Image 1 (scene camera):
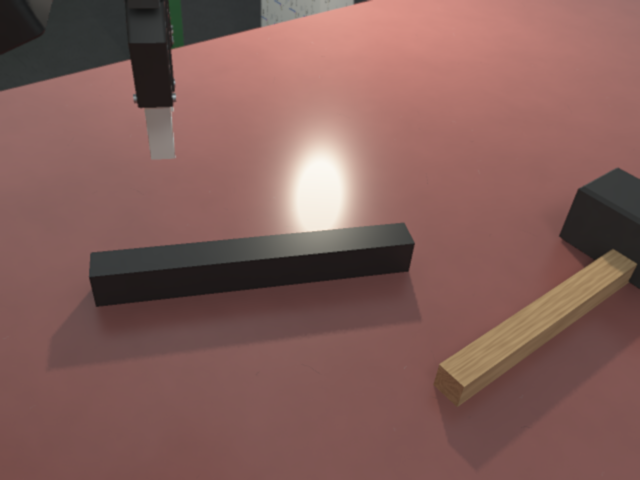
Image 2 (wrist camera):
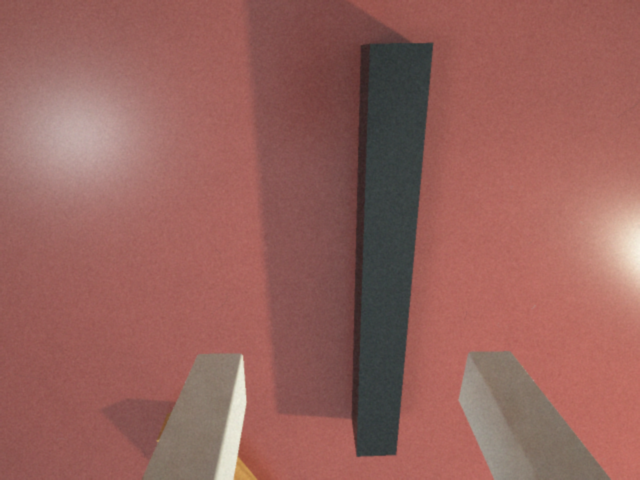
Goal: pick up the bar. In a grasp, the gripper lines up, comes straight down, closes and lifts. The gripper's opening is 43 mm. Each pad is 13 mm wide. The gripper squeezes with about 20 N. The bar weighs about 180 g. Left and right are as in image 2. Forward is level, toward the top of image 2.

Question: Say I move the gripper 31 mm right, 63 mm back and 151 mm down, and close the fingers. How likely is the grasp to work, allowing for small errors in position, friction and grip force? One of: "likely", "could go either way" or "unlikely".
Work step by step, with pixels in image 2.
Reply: Open fingertips: [339, 277] and [411, 276]
Their height above the table: 4 mm
Way in: clear.
The fingers overlap it by 26 mm from their tips.
Width at the pads: 25 mm
Once gripped, the pads press on it head-on.
Weight: about 180 g
Center of mass: [381, 282], 3 mm horizontally from the middle of where it's gripped
The pads can hold that.
Answer: likely

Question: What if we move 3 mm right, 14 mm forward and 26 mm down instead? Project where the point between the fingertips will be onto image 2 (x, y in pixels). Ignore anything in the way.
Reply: [358, 256]

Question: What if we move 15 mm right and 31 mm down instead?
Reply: [396, 293]

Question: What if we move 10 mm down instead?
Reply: [349, 345]

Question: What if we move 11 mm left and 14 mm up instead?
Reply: [299, 440]

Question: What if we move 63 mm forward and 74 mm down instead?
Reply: [334, 36]

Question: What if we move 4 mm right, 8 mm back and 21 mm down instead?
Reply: [360, 342]

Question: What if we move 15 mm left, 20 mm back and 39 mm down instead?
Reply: [286, 340]
